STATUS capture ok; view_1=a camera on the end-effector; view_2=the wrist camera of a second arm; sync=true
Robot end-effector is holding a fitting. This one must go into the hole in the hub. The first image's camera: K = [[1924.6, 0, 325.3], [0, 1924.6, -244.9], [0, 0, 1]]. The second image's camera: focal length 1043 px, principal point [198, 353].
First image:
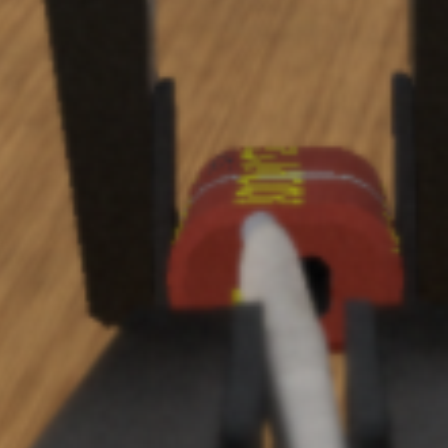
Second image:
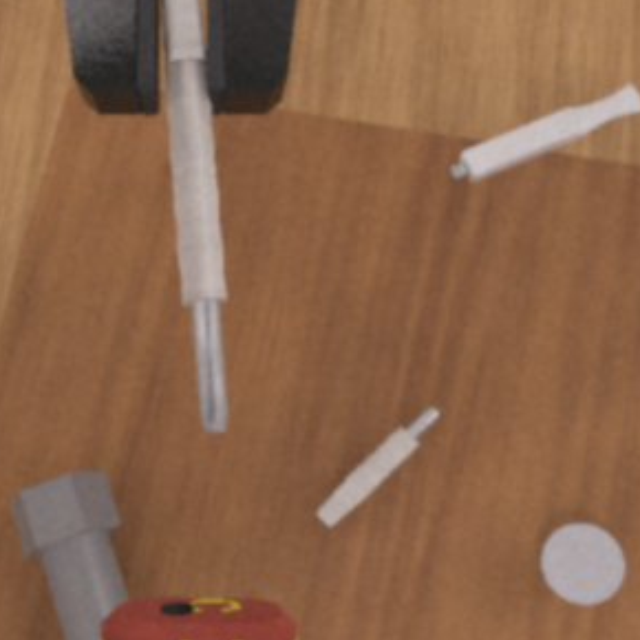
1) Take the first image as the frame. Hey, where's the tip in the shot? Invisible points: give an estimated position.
[260, 238]

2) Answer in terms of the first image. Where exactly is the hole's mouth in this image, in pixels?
[311, 287]

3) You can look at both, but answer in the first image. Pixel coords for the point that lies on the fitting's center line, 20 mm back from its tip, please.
[278, 313]

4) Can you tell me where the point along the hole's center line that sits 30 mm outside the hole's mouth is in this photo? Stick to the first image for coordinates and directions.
[313, 383]

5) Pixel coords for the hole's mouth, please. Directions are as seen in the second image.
[177, 608]

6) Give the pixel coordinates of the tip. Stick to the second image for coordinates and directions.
[215, 431]

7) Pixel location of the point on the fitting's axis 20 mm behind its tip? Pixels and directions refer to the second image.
[199, 238]

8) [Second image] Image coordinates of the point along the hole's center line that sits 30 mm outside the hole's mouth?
[177, 339]

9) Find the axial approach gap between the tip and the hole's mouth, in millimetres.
20.7

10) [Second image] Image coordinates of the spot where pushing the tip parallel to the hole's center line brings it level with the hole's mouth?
[215, 631]

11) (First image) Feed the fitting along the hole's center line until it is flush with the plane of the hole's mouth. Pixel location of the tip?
[265, 189]

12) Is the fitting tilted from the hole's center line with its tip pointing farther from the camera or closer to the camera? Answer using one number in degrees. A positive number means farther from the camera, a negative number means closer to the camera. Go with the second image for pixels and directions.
-3

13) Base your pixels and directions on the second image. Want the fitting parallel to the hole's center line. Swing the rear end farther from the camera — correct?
no

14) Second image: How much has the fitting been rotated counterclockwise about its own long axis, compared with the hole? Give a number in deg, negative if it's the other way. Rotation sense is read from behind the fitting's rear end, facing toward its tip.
5

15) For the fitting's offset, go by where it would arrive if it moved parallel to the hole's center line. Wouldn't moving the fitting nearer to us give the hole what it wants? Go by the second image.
No

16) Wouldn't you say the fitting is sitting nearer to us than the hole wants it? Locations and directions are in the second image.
Yes

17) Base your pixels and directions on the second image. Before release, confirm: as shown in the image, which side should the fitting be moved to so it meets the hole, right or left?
Left

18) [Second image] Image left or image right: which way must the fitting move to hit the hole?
Image left

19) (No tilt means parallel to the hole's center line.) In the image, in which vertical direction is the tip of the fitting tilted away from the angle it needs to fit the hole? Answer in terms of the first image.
Up

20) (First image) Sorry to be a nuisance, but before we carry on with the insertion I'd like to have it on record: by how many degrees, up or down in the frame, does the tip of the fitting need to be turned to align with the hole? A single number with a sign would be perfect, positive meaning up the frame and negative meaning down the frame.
-3°
